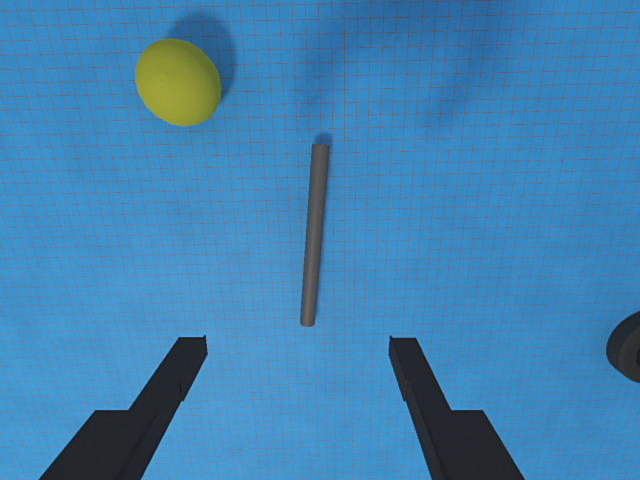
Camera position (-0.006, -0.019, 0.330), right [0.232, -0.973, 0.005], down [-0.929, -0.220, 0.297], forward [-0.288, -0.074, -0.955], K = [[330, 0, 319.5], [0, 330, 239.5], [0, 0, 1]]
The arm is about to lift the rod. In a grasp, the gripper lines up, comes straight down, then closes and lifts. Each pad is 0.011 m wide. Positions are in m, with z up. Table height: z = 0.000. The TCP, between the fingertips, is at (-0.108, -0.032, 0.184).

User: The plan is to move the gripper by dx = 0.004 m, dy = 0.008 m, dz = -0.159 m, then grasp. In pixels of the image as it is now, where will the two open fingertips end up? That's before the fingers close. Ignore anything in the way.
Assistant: (252, 240) and (348, 241)

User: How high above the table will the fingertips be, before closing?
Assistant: 0.024 m

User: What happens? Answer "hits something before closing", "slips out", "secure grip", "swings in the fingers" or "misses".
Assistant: misses

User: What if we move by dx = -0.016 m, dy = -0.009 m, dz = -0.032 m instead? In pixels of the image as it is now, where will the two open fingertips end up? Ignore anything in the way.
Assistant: (234, 338) and (384, 338)

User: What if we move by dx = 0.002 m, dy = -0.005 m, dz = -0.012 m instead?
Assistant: (223, 329) and (394, 329)

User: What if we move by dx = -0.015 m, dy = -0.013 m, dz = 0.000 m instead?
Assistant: (228, 373) and (404, 373)

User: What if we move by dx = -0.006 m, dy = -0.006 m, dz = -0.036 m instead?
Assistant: (233, 320) and (383, 321)

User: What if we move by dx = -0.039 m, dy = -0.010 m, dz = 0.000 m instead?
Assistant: (216, 407) and (386, 407)

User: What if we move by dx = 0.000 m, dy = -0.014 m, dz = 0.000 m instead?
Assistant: (234, 349) and (415, 350)

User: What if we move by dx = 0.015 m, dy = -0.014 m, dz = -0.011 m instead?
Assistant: (243, 314) and (417, 314)

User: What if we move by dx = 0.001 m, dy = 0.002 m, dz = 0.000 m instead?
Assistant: (203, 340) and (385, 341)
